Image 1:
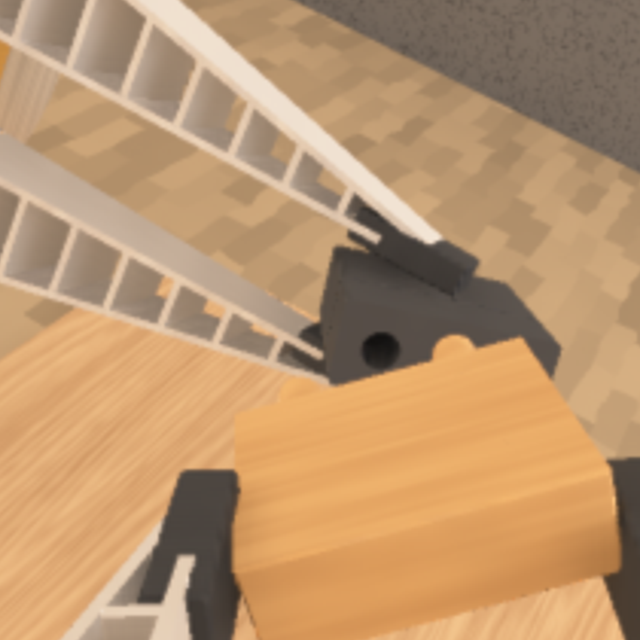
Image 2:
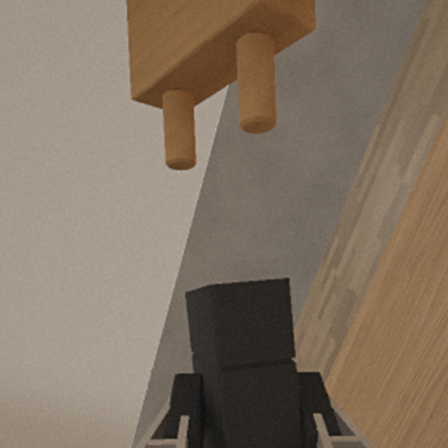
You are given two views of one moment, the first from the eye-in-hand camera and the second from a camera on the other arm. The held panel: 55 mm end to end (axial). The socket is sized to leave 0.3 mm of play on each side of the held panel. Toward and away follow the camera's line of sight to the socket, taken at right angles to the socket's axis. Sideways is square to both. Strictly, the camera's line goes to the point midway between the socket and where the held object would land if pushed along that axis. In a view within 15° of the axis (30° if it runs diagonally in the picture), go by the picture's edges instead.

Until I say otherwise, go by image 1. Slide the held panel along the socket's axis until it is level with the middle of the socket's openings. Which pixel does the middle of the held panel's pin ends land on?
(364, 327)

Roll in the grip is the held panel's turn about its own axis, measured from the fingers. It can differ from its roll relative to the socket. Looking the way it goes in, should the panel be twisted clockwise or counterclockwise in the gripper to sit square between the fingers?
It should be twisted clockwise in the gripper.

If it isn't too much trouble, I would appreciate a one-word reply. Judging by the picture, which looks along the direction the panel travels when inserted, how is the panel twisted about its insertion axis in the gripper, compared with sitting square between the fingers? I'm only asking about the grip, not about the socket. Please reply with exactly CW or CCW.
CCW

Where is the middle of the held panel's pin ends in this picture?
(376, 374)

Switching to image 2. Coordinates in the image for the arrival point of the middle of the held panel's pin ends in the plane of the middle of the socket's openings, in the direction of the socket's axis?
(228, 283)

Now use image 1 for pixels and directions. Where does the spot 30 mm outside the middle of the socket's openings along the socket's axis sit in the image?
(473, 422)

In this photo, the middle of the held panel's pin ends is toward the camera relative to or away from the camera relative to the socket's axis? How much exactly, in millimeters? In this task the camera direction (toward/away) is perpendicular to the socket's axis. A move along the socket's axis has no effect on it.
Toward, 12 mm

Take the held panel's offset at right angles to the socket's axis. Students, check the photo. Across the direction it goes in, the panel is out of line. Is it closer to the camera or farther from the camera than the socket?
Closer

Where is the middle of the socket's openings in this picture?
(445, 364)

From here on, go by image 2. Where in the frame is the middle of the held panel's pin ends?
(215, 149)

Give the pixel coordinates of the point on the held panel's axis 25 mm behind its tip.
(210, 19)

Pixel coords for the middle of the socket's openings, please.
(229, 286)

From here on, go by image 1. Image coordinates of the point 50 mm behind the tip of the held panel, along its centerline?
(427, 545)

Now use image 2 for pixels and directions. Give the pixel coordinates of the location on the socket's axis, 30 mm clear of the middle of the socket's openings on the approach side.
(217, 156)

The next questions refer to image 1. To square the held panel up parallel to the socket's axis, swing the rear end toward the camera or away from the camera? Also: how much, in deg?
Toward, 5 degrees

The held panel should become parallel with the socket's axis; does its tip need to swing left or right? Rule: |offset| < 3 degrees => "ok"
ok

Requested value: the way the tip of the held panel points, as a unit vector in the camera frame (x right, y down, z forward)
[-0.13, -0.44, 0.89]

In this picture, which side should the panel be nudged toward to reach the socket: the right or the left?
It should be nudged toward the right.

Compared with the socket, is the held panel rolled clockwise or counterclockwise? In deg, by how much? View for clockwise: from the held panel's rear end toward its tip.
Counterclockwise, 27 degrees
